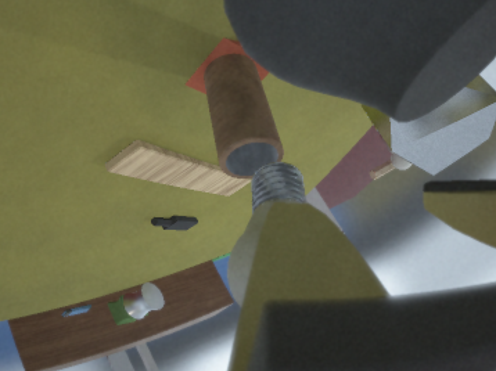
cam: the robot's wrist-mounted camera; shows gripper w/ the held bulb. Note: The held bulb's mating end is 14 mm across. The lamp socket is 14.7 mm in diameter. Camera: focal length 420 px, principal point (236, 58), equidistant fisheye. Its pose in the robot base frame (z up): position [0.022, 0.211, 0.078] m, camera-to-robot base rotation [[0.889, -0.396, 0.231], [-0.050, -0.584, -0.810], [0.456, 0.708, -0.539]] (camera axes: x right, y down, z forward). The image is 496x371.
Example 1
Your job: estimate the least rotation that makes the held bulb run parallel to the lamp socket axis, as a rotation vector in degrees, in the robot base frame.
[12, 9, 1]

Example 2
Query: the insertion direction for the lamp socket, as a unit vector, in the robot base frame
[0.27, -0.27, -0.92]

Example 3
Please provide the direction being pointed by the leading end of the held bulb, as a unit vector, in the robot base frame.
[0.40, -0.46, -0.79]

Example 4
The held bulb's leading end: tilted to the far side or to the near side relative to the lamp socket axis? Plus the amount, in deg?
Far side, 13 deg

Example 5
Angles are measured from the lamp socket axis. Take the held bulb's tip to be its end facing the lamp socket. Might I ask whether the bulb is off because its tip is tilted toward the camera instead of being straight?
No

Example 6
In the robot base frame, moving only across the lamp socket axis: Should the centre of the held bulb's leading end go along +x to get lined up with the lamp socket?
No
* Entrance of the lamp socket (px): (252, 159)
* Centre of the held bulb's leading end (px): (277, 179)
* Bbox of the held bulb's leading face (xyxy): [251, 160, 302, 197]
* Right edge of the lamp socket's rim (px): (277, 152)
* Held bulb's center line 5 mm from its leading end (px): (278, 192)
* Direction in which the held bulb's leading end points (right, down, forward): [0.02, -0.45, 0.89]
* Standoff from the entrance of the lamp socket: 7.5 mm
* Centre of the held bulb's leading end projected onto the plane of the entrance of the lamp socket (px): (270, 158)
